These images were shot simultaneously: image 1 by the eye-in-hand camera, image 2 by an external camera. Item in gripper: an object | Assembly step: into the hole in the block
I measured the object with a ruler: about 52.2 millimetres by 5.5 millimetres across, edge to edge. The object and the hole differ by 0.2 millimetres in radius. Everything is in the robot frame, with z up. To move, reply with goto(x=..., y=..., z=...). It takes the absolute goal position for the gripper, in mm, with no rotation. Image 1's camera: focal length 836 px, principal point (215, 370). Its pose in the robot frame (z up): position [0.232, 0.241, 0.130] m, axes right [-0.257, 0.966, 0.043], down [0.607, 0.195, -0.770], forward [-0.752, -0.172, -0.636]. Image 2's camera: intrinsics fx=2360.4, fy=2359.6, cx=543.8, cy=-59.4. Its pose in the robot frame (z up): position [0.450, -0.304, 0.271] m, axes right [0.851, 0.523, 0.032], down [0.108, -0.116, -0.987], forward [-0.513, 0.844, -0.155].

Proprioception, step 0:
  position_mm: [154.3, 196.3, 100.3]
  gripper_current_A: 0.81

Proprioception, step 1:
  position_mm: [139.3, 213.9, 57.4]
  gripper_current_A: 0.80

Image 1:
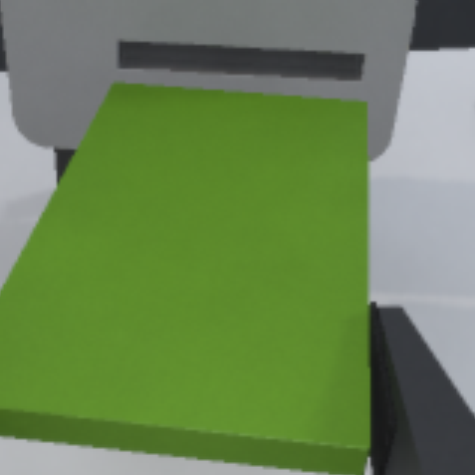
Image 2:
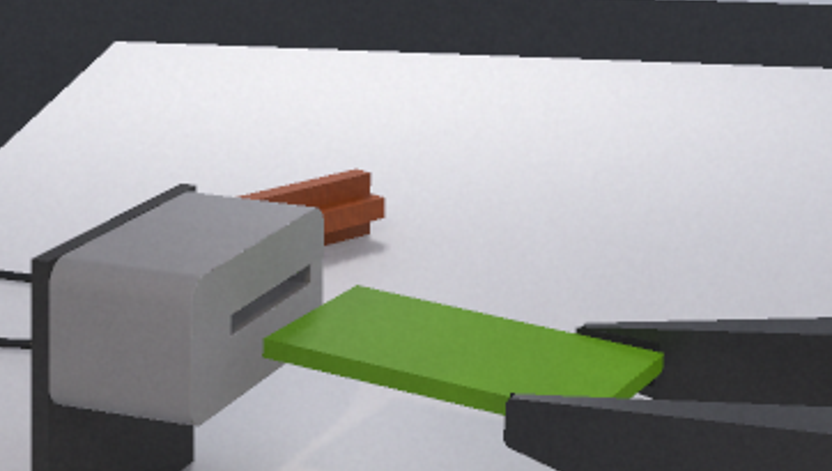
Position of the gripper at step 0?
[154.3, 196.3, 100.3]
